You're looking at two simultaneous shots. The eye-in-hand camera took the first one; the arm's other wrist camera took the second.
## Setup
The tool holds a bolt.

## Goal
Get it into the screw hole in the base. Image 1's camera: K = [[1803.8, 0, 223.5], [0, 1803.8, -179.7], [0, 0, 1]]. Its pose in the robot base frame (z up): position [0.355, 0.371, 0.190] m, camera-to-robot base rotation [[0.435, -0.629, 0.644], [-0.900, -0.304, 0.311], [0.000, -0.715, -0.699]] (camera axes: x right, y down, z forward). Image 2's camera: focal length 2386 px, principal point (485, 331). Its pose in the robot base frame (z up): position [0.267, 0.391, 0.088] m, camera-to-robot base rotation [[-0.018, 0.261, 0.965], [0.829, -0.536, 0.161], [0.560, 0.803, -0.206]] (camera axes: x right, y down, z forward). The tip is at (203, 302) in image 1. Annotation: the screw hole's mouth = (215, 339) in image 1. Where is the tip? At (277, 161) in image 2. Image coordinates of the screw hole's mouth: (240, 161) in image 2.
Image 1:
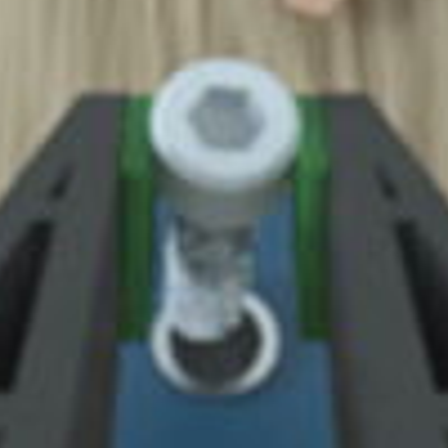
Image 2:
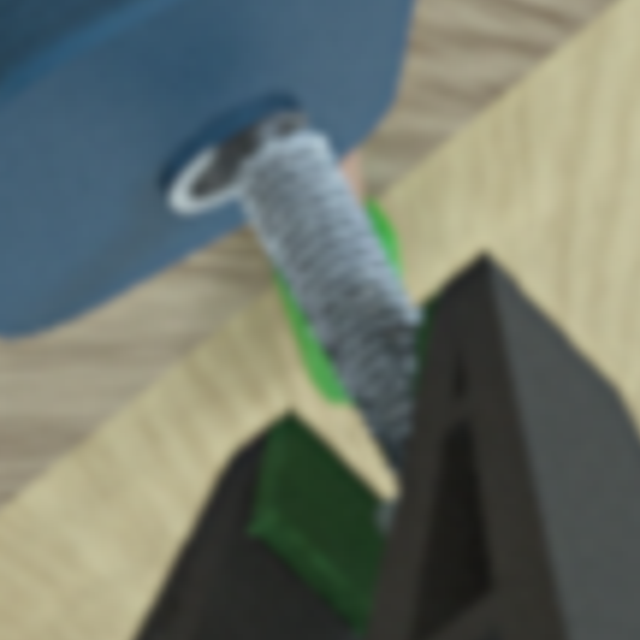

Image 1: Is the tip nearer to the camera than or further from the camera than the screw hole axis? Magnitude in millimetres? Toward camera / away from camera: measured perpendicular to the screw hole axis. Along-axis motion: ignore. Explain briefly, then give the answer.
Image 1: tip at (203, 302), screw hole at (215, 339)
Image 2: tip at (277, 161), screw hole at (240, 161)
Let g be the gap along the axis, d the offset away from image 1's camera, and s the offset to the right in image 1
s ≈ -1.1 mm
In image 1 it looks 3.5 mm out along the axis: 0.49 g + 0.87 d + 0.01 s = 3.5
In image 2 it looks 1.6 mm out along the axis: 0.95 g + 0.3 d + 0.11 s = 1.6
Solving: g = 0.7 mm, d = 3.7 mm
Answer: 3.7 mm further
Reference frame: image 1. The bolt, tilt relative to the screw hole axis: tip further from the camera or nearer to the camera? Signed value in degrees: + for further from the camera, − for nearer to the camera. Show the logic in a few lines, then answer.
If it were straight, the bolt would be seen about 31° from end-on
It's seen about 24° from end-on
Its tail end leans 31 - 24 = 7° nearer to the camera, so its tip points further from the camera
Answer: 7
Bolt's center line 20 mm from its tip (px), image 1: (215, 208)
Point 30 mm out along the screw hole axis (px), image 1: (214, 160)
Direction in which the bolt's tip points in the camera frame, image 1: [-0.06, 0.63, 0.77]
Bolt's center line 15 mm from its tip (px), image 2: (367, 326)
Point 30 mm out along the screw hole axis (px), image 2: (464, 489)
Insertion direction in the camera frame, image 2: [-0.56, -0.80, 0.21]
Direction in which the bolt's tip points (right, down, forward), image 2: [-0.47, -0.83, 0.29]
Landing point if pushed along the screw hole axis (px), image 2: (273, 155)
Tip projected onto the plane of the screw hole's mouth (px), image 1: (203, 305)
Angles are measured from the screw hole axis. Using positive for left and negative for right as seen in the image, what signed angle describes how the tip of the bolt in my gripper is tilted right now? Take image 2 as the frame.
-5°
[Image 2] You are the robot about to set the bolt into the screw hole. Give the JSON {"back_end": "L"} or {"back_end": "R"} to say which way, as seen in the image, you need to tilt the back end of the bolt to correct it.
{"back_end": "R"}
